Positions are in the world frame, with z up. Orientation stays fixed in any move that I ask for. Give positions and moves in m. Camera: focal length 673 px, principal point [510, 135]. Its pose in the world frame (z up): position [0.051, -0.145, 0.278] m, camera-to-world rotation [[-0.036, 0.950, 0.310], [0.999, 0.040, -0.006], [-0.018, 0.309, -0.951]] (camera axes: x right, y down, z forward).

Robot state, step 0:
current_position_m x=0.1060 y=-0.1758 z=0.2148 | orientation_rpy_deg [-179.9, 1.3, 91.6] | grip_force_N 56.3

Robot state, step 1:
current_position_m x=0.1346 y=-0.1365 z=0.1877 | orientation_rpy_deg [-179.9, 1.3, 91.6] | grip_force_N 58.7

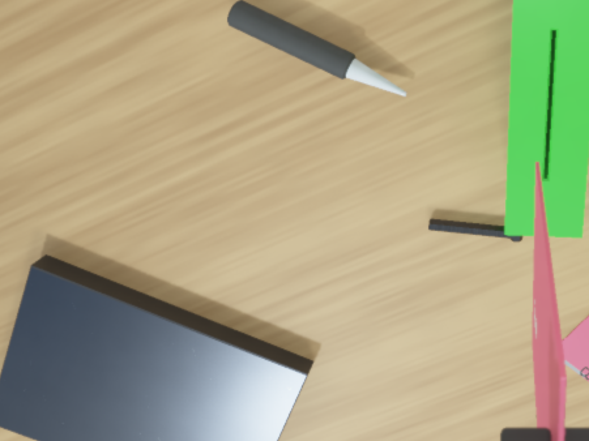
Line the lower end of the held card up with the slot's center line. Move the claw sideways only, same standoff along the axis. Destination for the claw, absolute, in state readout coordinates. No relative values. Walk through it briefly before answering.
Now at x=0.1346 y=-0.1365 z=0.1877
Move by x=-0.0236 y=0.0051 z=0.0000
x: 0.1346 - 0.0236 = 0.1110
y: -0.1365 + 0.0051 = -0.1314
z: 0.1877 + 0.0000 = 0.1877
Answer: x=0.1110 y=-0.1314 z=0.1877
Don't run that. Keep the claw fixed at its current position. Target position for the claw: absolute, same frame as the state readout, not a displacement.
x=0.1346 y=-0.1365 z=0.1877
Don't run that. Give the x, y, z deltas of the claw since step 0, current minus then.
x=0.0286 y=0.0393 z=-0.0271
